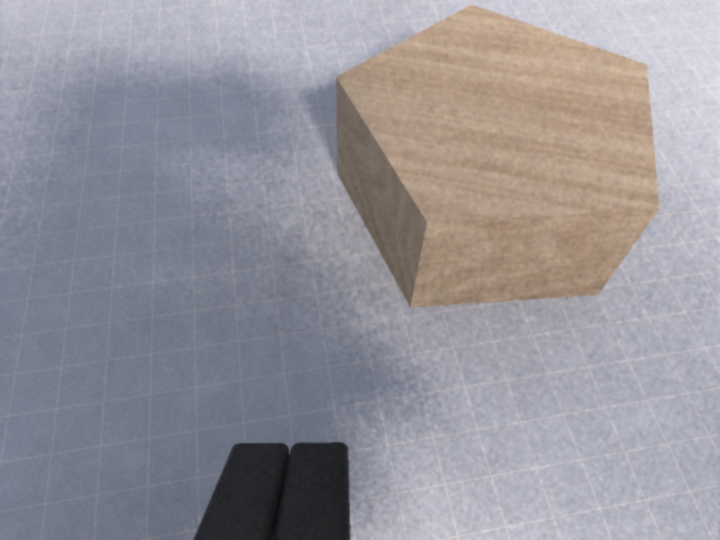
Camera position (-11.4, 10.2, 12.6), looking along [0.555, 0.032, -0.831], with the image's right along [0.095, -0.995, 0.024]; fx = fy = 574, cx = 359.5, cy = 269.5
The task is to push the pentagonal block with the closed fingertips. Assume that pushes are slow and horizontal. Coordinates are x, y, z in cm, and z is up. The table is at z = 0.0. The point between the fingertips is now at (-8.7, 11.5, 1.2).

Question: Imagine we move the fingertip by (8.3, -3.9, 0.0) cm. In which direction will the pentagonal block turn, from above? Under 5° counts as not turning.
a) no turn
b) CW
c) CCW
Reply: a
